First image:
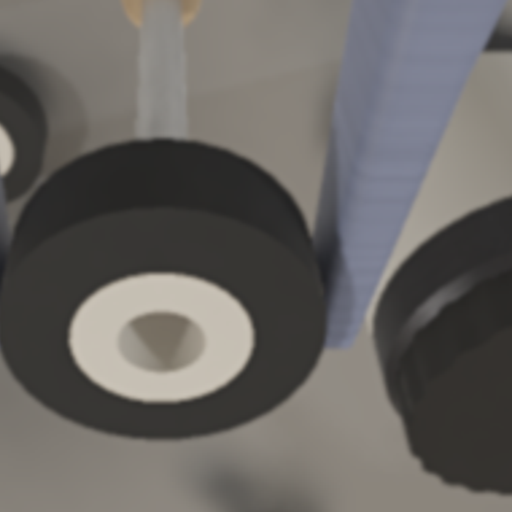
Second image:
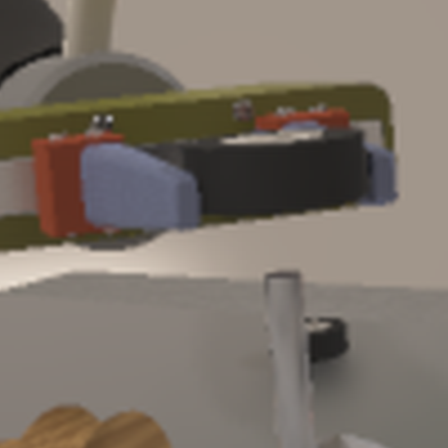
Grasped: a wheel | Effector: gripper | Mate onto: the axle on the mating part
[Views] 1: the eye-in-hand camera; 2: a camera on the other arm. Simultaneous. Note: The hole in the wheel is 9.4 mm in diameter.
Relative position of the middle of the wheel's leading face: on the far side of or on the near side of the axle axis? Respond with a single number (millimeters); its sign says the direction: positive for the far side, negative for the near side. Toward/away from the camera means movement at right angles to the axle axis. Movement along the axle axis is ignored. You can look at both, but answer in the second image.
-0.4
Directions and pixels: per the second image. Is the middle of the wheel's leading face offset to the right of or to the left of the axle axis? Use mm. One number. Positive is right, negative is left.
0.1
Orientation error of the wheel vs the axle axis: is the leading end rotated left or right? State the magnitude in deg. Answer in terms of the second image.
0°
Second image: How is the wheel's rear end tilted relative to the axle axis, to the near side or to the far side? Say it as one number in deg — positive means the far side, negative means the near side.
0
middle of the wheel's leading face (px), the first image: [161, 267]
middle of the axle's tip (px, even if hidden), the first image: [161, 194]
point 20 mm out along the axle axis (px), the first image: [161, 301]
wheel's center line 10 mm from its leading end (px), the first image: [161, 329]
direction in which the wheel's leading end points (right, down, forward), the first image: [0.00, -0.75, 0.66]
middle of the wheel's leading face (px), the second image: [277, 202]
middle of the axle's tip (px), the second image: [282, 274]
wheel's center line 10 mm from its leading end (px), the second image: [273, 148]
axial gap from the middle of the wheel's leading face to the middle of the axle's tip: 13.8 mm
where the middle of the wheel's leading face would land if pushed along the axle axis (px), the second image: [283, 275]
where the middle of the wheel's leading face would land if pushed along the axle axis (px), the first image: [161, 196]
